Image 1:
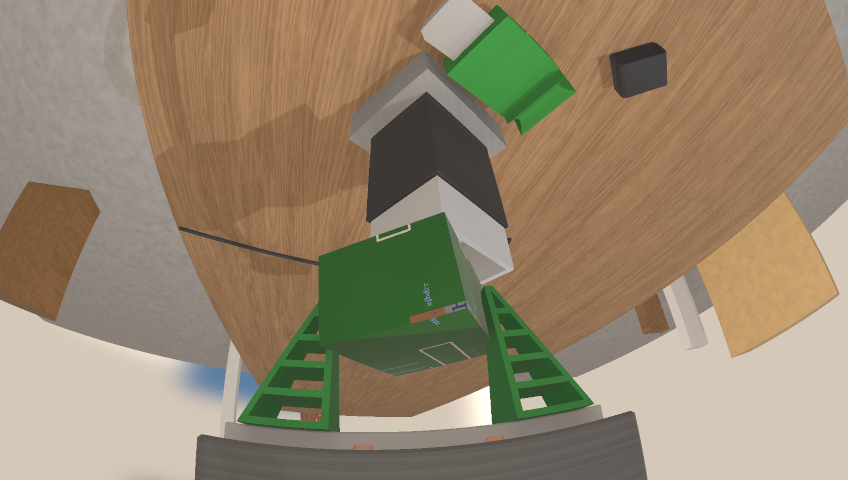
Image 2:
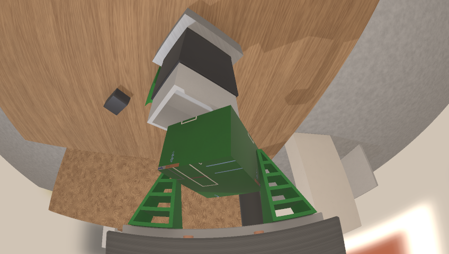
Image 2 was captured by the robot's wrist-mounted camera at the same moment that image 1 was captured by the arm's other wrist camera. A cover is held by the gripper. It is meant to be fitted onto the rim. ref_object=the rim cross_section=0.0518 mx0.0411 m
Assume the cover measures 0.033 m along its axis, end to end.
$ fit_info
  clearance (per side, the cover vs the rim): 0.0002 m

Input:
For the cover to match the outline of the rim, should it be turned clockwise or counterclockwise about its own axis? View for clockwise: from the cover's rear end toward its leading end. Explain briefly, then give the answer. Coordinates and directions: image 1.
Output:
Across its leading end, its midline runs from [358, 287] to [465, 253]
Matched to the rim, that would run from [372, 293] to [454, 243]
So it's rolled about 23° clockwise
Answer: Counterclockwise

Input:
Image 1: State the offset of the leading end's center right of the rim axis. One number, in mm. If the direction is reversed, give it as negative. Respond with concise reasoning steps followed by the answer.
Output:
Leading end at [409, 271], rim at [445, 268]
Gap along the axis ≈ 8.5 mm
Pushed straight on, it lands at [408, 252]
Its miss has a component of 35.1 px left
Scale that way ≈ 2.38 px/mm
Offset = 35.1 / 2.38 = 14.7 mm
Answer: -14.7

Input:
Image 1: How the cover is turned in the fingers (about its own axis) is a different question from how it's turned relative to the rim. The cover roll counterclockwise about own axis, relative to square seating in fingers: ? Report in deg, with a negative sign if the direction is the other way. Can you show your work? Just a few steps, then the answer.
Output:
Across its leading end, its midline runs from [358, 287] to [465, 253]
Square in the fingers, that would run from [350, 275] to [465, 266]
So it's rolled about 26° counterclockwise
Answer: 26

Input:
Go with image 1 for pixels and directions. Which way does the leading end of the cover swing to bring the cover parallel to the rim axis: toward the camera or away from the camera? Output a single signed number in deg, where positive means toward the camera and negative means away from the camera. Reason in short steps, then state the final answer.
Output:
If it were straight, the cover would be seen about 60° from end-on
It's seen about 61° from end-on
Its rear end leans 61 - 60 = 1° away from the camera, so its leading end points toward the camera
Answer: -1

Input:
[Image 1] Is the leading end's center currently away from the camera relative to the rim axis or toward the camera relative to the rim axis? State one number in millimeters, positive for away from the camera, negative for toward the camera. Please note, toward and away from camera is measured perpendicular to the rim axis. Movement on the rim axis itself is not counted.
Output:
-15.0

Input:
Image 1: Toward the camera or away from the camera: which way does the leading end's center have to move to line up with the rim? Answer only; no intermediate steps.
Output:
Away
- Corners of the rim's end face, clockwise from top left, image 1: [369, 266], [442, 222], [514, 269], [446, 300]
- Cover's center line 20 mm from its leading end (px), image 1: [417, 318]
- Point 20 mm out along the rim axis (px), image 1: [449, 310]
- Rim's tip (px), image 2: [192, 120]
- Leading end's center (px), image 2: [217, 139]
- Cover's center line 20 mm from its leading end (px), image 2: [216, 165]
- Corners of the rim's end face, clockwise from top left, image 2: [174, 84], [239, 119], [205, 145], [146, 122]
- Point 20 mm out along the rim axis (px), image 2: [191, 145]
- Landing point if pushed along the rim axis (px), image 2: [217, 130]

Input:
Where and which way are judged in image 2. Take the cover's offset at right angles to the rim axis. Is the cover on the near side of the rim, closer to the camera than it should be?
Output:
No
